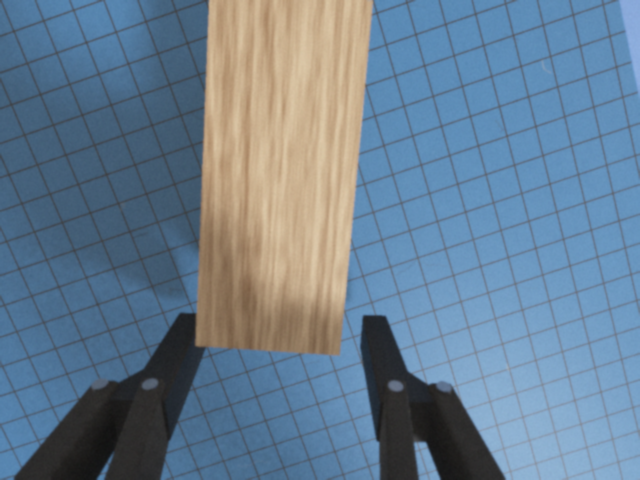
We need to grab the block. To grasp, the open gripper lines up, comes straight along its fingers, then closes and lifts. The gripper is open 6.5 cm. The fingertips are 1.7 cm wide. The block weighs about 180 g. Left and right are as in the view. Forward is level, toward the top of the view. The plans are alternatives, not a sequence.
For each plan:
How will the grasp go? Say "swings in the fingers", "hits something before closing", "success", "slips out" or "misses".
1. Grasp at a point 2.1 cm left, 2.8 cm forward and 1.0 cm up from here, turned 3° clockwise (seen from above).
hits something before closing
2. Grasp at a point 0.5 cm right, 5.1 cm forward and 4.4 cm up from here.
misses
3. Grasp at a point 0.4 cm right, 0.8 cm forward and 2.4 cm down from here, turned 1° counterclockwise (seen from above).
hits something before closing
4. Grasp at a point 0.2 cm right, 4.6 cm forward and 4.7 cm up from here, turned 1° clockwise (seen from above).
misses
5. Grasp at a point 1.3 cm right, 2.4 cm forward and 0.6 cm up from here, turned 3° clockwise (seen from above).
hits something before closing
